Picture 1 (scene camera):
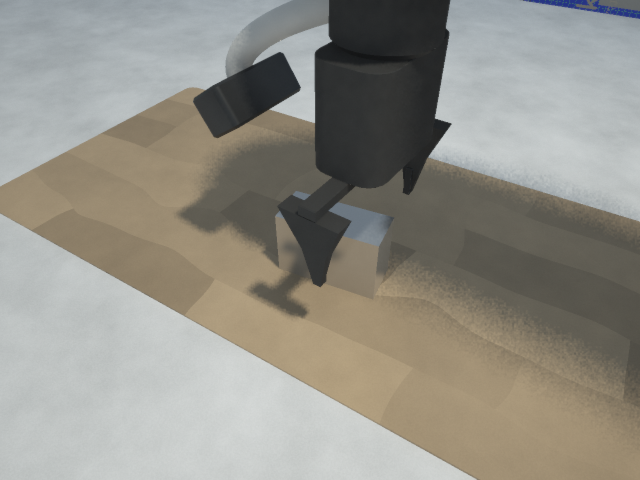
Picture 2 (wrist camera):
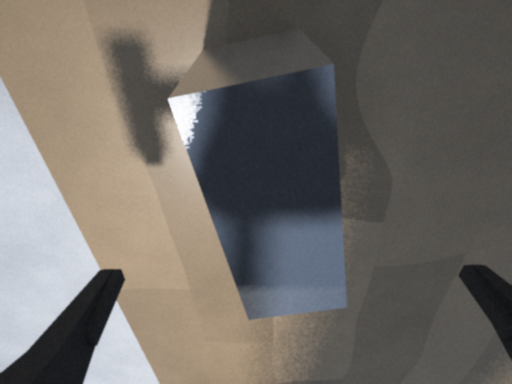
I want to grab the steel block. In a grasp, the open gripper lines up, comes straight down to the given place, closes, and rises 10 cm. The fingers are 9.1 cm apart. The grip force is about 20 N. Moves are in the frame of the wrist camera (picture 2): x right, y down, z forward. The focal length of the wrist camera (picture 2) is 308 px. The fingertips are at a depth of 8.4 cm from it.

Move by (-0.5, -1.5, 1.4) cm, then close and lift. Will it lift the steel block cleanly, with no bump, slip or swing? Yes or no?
Yes

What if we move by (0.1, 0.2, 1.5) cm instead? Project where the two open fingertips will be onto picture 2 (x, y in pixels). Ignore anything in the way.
(147, 267) and (431, 263)
